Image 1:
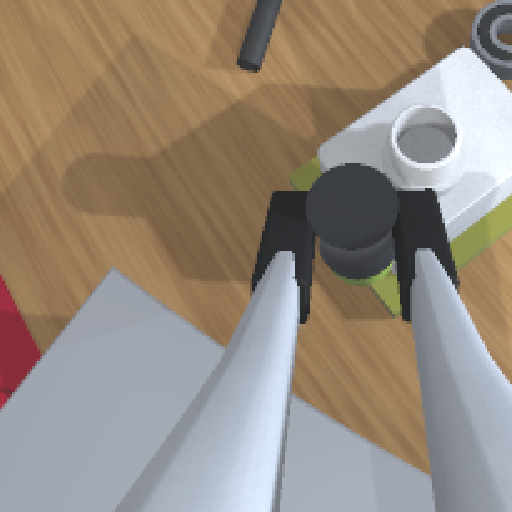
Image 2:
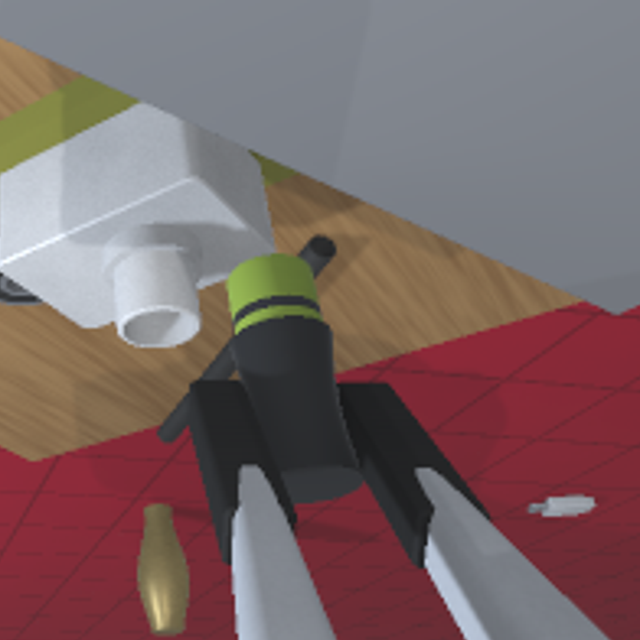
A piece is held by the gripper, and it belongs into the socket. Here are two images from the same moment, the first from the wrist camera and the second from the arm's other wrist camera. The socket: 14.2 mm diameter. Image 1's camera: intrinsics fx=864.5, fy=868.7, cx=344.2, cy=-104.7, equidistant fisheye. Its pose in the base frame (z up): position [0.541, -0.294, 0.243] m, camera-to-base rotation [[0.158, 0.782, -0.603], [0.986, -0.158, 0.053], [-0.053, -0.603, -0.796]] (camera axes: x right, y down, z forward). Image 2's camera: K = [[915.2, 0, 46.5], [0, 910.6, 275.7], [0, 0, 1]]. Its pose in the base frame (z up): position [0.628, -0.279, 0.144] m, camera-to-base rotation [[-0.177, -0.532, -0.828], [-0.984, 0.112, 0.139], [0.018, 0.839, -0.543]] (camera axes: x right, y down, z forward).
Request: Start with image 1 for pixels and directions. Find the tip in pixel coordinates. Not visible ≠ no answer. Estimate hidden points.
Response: (360, 254)
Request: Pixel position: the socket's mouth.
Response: (425, 134)
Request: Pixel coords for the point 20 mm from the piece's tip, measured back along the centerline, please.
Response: (356, 230)
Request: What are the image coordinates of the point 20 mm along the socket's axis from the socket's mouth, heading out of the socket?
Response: (428, 100)
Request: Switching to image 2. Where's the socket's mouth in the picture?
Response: (159, 329)
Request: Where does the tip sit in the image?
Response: (268, 276)
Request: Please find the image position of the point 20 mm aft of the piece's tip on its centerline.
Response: (288, 385)
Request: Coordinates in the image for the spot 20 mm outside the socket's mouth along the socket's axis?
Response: (168, 422)
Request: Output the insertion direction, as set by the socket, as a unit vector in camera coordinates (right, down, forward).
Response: [-0.02, -0.84, 0.54]
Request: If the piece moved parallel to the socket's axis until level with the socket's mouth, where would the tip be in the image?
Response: (262, 240)
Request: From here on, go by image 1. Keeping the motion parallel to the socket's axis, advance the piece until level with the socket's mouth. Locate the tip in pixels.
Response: (361, 262)
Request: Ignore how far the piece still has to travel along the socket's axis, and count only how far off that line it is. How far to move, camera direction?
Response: 30.1 mm away from the camera.
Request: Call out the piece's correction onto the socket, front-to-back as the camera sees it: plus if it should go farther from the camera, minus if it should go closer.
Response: +30.1 mm
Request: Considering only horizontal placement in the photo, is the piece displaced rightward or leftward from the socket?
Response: It's displaced leftward.
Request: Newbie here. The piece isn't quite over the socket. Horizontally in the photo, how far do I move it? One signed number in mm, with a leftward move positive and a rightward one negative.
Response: -14.3 mm
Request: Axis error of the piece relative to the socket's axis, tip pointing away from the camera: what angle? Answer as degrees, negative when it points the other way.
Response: 0
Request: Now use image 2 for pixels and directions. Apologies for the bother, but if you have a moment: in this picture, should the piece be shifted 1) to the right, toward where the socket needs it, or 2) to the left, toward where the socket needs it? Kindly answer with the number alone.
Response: 2
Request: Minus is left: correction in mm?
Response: -20.4 mm
